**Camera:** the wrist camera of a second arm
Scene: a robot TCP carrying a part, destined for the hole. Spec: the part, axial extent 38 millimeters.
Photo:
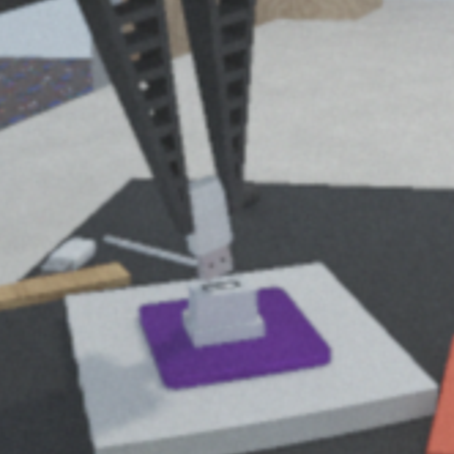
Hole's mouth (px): (221, 285)
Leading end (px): (216, 273)
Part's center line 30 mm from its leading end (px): (203, 202)
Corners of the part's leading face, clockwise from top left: (199, 278), (225, 265), (232, 269), (206, 282)
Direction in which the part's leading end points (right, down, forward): [0.13, 0.91, 0.40]
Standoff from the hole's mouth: 5 mm
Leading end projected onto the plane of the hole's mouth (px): (216, 285)
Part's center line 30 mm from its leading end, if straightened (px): (212, 197)

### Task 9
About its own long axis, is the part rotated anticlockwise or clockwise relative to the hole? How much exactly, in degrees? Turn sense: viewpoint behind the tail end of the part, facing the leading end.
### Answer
Hard to tell from this view: somewhere between 7° anticlockwise and 47° anticlockwise. I'd look again from closer, or from another side.

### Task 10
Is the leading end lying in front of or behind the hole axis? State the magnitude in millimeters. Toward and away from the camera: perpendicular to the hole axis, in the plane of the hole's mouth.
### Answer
Can't tell exactly from this view: probably between 2 mm in front and 9 mm behind. I'd look again from closer, or from another side.

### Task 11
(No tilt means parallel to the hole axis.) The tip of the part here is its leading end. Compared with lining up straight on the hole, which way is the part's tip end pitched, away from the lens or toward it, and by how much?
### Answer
Away from the lens, 7°

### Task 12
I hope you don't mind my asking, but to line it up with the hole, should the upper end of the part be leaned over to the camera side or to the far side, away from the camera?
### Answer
Far side

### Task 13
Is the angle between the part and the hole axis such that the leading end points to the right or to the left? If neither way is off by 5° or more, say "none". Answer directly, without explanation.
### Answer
Right

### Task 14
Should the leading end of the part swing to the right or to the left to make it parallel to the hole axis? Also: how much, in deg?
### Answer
Left, 7°
